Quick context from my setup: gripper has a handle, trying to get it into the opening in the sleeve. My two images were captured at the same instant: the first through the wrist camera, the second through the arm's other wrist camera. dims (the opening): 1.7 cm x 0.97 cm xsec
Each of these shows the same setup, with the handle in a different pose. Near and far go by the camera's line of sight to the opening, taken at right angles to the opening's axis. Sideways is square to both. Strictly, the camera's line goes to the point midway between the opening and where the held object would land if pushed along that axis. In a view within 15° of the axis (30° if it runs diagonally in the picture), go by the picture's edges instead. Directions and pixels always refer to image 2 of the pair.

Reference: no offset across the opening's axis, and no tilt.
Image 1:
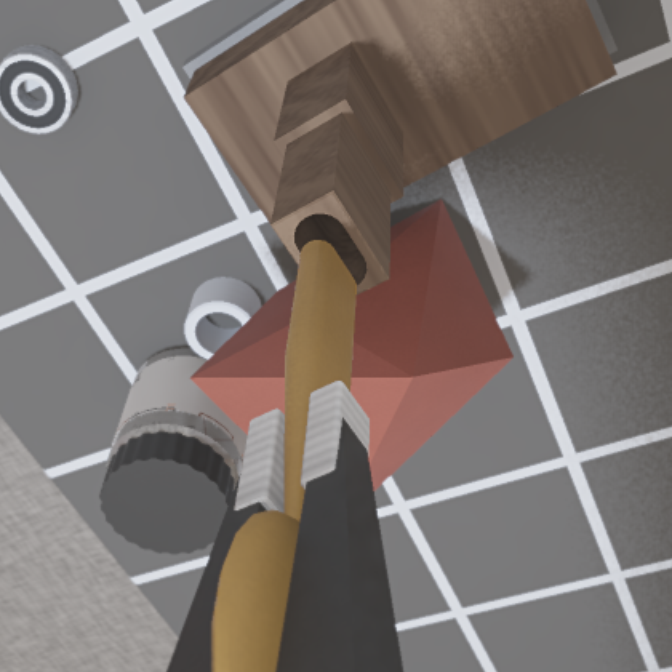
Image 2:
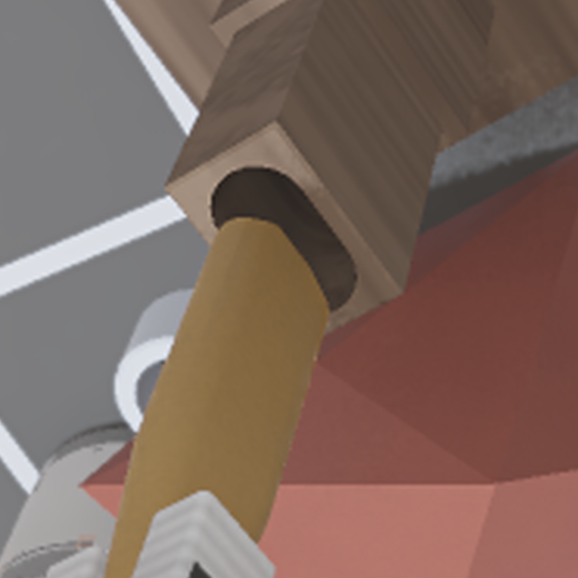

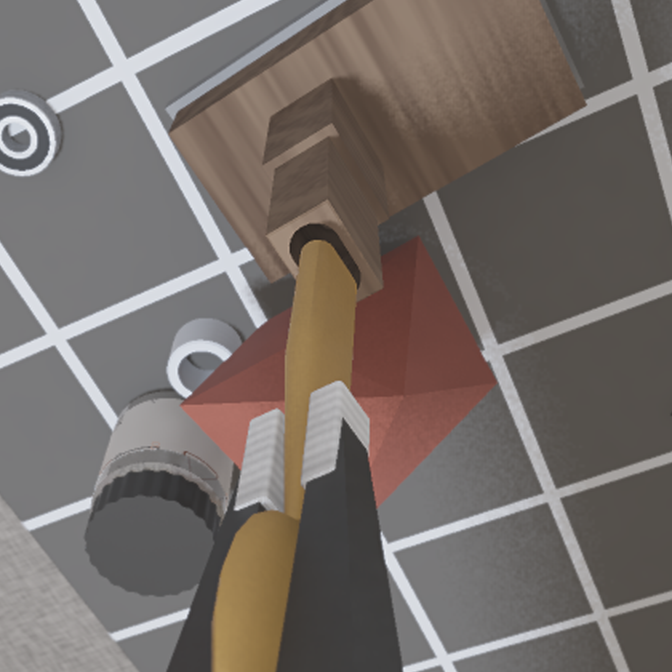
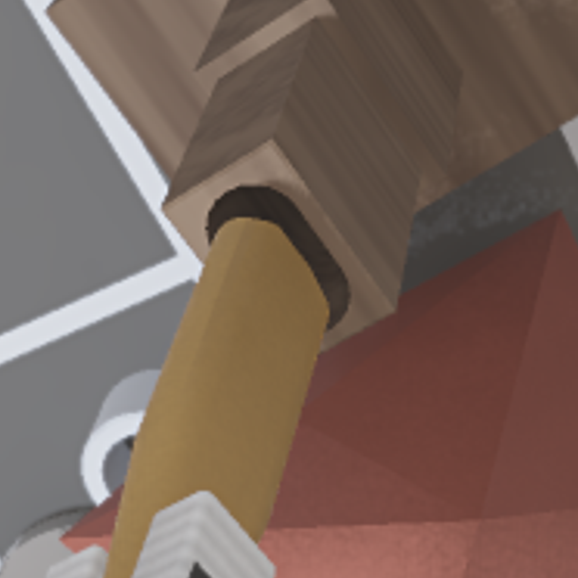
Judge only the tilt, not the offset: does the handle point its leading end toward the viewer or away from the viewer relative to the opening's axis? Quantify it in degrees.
toward, 6 degrees

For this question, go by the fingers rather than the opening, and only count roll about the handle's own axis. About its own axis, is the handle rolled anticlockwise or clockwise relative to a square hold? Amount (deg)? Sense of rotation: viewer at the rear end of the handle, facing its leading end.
0 degrees

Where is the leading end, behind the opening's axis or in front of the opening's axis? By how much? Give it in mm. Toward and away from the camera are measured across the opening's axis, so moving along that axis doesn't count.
in front, 3 mm

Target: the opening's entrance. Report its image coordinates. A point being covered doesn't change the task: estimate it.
[278, 262]

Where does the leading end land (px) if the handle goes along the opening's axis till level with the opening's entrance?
[285, 238]
